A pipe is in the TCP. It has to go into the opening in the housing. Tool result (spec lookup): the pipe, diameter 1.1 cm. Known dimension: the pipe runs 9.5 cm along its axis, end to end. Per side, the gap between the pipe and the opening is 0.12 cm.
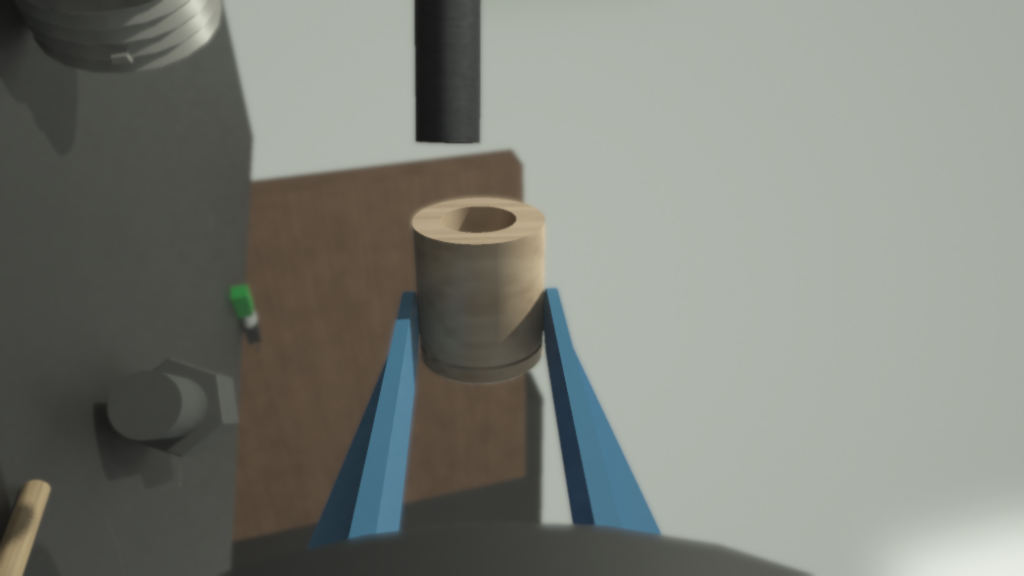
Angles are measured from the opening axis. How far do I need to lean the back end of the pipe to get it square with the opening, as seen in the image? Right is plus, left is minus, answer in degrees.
-2°

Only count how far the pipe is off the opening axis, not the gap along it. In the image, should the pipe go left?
No

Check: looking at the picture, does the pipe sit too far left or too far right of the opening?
Too far left

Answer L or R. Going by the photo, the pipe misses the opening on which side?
L

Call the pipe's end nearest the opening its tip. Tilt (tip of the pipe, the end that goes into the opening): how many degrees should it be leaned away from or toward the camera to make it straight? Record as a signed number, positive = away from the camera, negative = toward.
17°
